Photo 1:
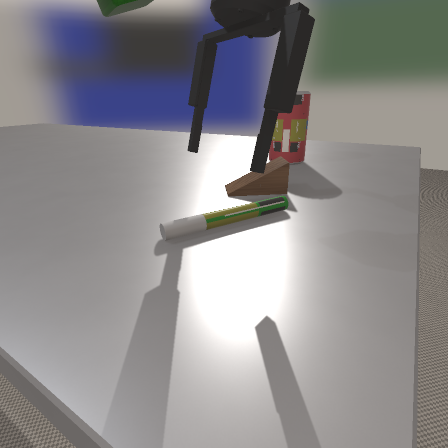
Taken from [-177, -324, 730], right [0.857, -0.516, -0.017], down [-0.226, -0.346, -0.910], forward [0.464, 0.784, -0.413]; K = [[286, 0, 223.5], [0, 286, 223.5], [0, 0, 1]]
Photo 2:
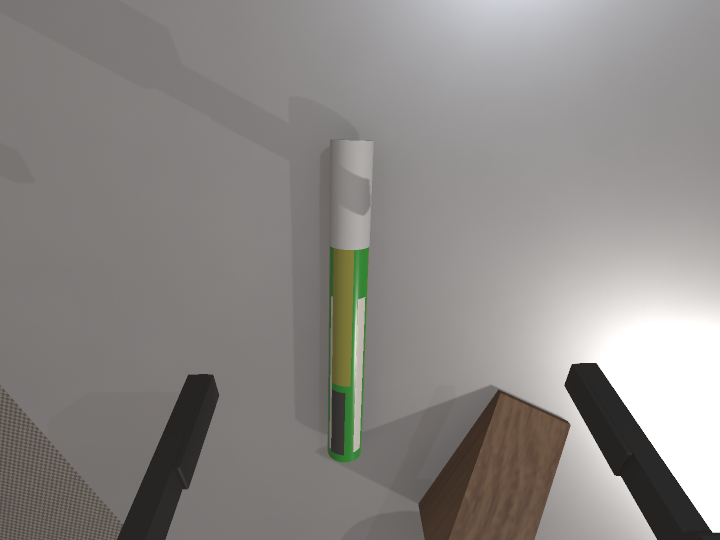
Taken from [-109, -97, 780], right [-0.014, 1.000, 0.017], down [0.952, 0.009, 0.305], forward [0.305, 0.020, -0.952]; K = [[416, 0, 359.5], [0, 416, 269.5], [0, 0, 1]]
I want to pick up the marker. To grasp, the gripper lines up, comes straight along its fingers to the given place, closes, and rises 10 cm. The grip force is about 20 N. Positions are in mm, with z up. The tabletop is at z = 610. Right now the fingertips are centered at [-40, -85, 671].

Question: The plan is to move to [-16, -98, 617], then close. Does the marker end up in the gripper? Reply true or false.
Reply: true

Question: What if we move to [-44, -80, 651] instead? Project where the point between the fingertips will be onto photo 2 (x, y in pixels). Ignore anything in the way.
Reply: [402, 335]

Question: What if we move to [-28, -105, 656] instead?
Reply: [328, 384]

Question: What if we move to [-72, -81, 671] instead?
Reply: [411, 278]

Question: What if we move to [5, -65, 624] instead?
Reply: [424, 408]

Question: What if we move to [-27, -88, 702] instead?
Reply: [388, 498]

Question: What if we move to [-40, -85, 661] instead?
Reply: [389, 361]

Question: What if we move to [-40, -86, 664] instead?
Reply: [386, 366]

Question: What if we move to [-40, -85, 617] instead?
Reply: [380, 308]
